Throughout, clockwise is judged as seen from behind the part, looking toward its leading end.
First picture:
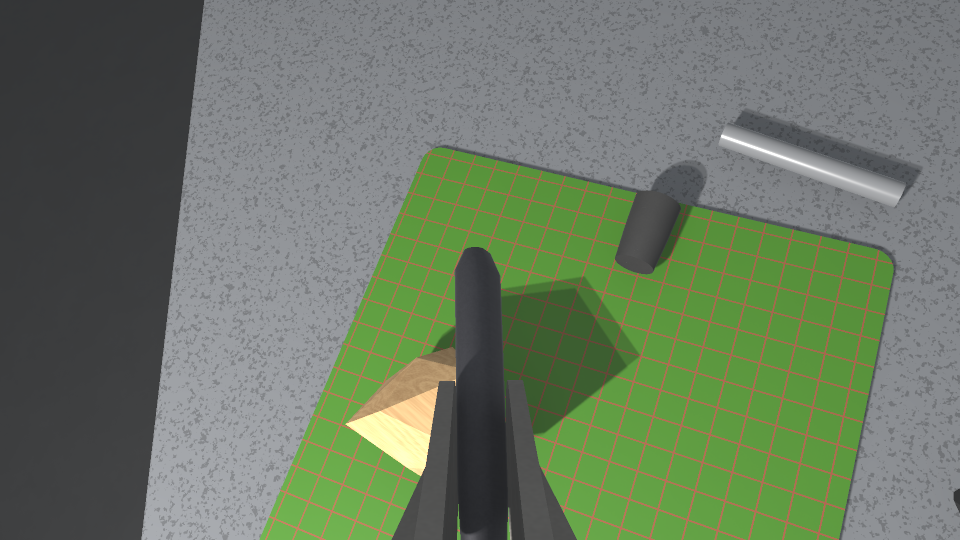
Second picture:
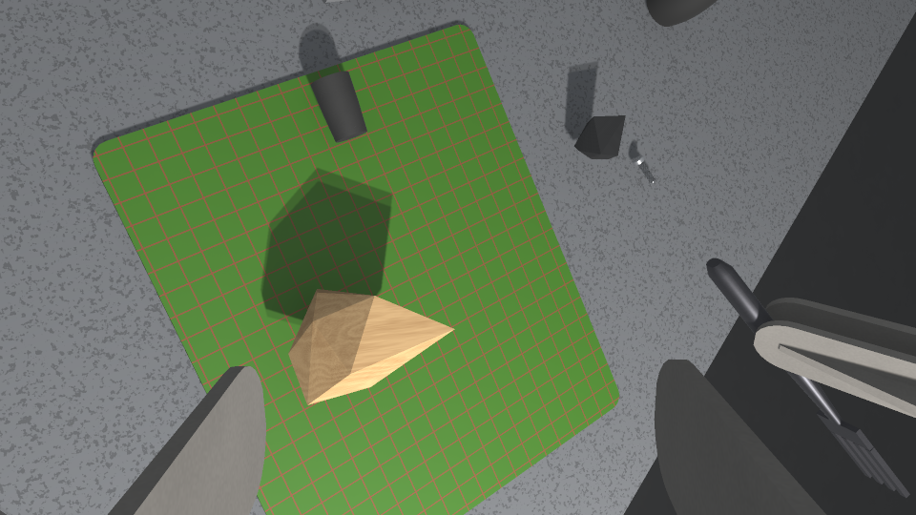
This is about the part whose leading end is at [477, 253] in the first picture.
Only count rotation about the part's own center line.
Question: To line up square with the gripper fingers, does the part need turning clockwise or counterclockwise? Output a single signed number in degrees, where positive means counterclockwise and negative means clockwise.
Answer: -27
